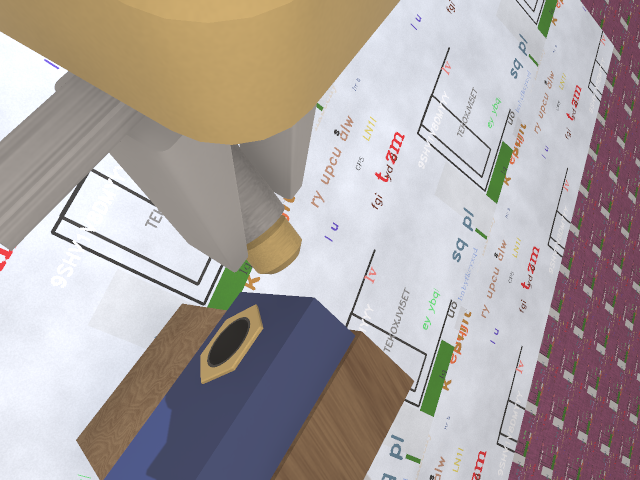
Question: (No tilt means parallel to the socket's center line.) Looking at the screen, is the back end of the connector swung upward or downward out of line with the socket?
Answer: upward
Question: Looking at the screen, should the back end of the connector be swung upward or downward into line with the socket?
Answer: downward
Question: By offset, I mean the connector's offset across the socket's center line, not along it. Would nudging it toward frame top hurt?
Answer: Yes
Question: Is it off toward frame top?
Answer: Yes
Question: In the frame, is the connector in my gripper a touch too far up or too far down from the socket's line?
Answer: up
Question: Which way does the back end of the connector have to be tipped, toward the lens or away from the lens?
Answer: Toward the lens
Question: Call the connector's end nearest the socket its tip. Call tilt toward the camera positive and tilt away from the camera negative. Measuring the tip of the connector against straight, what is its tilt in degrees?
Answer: +2°
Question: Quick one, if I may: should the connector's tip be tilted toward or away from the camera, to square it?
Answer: Away
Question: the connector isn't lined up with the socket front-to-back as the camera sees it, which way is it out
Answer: forward, toward the camera
